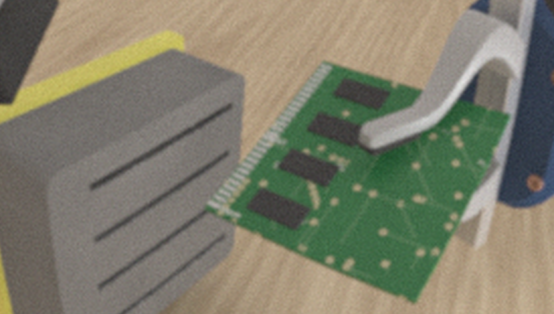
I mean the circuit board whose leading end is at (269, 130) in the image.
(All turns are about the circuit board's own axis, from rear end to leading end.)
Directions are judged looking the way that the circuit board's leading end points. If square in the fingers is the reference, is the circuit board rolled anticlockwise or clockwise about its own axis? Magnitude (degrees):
Anticlockwise, 22.1°
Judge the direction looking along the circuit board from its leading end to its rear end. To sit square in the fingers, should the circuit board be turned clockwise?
No
